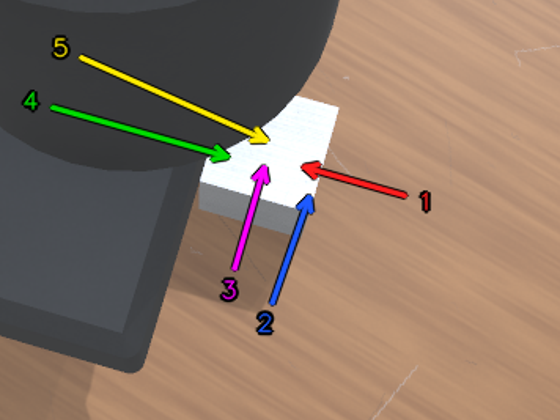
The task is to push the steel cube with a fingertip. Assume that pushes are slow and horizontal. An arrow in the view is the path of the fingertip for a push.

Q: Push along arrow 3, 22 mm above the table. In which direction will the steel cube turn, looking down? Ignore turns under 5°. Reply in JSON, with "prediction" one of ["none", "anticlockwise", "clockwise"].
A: {"prediction": "none"}
